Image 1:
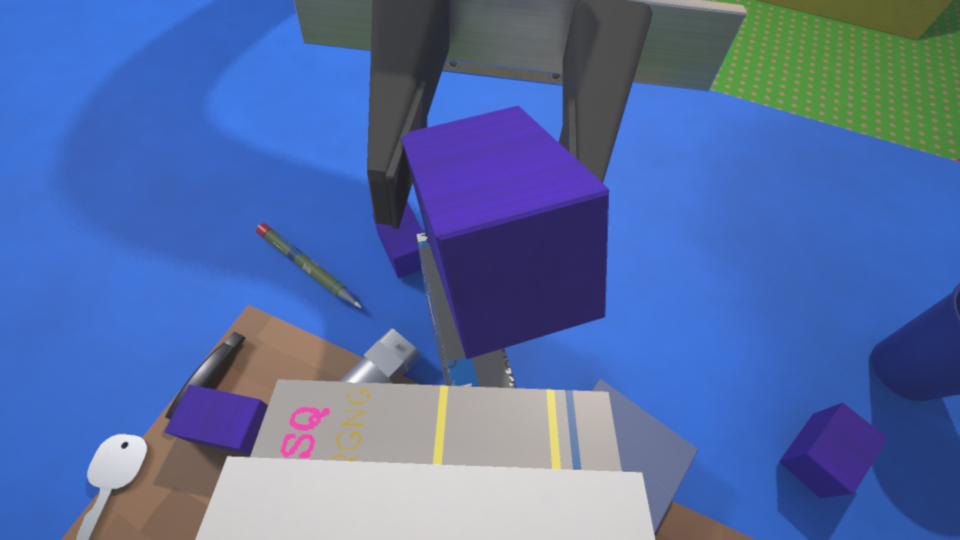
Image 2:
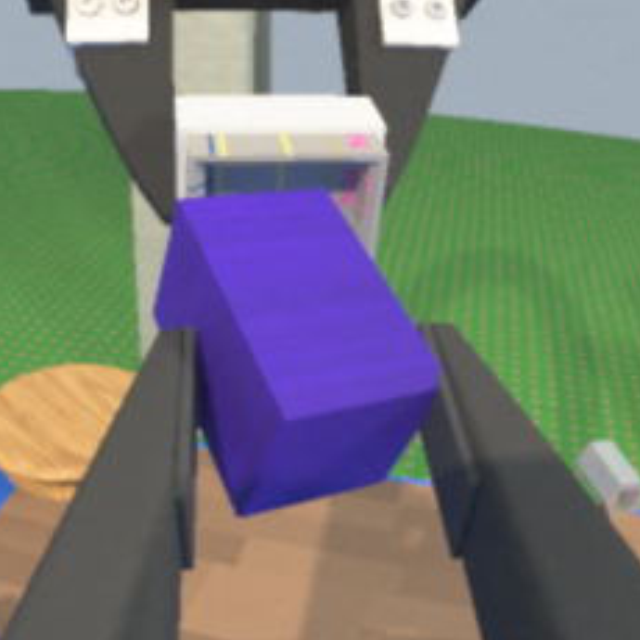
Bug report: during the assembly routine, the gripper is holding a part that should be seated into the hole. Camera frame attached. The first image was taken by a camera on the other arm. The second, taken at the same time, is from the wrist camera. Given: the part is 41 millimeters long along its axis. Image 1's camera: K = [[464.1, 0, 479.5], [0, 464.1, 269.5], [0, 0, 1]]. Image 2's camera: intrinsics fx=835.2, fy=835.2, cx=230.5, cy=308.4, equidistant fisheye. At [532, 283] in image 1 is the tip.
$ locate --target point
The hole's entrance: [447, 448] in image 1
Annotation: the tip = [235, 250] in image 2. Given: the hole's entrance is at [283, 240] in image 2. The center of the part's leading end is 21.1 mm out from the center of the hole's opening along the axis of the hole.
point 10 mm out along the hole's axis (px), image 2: [291, 269]
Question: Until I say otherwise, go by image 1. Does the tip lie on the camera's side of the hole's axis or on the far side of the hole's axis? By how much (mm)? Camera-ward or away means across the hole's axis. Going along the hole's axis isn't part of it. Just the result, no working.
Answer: camera's side, 11.7 mm
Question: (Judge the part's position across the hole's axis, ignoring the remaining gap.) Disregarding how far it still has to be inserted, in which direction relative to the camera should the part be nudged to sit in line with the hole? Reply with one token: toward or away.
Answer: away
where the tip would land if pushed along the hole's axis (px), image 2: [224, 187]
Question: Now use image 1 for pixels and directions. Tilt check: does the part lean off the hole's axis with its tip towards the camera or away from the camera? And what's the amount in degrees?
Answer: towards, 12 degrees
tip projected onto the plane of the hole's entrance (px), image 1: [540, 414]
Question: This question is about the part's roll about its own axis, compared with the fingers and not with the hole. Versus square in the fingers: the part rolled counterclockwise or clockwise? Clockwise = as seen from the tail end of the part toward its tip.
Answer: clockwise
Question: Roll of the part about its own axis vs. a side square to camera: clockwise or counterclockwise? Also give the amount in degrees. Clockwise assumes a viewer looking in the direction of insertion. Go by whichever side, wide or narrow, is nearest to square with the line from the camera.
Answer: counterclockwise, 18 degrees
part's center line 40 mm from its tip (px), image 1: [470, 175]
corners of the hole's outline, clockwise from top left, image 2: [205, 171], [370, 170], [352, 301], [203, 306]
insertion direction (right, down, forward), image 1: [-0.03, 0.75, -0.67]
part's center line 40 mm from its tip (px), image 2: [339, 450]
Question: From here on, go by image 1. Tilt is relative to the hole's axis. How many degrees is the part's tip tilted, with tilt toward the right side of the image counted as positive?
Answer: 17°
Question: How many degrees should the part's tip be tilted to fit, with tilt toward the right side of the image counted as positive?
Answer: -17°
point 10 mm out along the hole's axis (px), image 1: [452, 384]
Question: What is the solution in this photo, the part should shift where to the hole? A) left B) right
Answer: A
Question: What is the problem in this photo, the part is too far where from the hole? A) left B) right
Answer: B
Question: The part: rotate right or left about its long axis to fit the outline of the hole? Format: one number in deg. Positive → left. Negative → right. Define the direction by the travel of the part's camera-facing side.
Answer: -9
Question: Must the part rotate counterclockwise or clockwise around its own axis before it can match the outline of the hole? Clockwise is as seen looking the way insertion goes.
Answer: counterclockwise
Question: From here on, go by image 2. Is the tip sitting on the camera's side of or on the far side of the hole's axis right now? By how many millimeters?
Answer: camera's side, 14.4 mm
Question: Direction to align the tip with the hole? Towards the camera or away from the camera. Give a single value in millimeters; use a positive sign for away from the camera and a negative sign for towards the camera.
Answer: +14.4
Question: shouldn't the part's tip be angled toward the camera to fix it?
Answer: no
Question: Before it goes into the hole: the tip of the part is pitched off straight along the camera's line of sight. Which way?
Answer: Toward the lens
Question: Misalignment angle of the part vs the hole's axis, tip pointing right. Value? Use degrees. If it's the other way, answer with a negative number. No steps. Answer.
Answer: -13
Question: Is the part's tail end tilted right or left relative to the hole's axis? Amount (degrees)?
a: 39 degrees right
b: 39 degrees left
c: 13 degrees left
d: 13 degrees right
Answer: d
